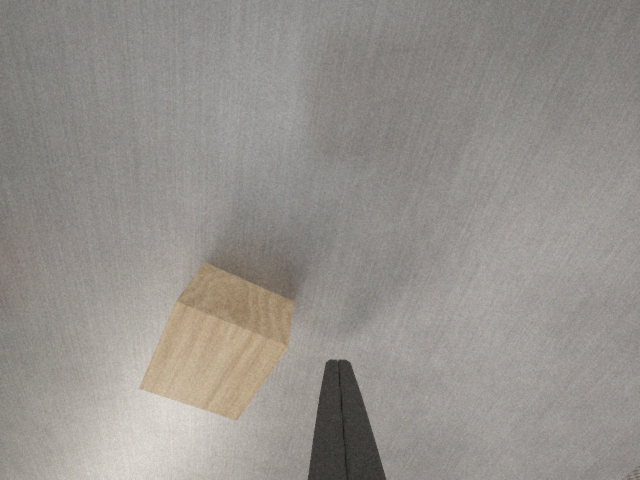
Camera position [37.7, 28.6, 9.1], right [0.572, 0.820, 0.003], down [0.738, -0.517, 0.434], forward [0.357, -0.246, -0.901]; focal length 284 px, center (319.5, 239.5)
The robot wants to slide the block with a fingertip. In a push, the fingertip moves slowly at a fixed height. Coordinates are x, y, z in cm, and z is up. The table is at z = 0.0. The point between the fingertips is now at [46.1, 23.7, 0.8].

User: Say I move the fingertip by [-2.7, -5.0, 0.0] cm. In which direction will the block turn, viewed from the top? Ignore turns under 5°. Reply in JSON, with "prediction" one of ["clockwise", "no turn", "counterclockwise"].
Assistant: {"prediction": "clockwise"}

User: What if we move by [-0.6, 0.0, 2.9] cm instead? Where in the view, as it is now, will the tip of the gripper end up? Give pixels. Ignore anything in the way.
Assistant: [333, 428]

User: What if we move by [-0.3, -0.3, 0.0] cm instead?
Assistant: [327, 360]

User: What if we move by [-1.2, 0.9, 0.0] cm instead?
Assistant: [341, 335]
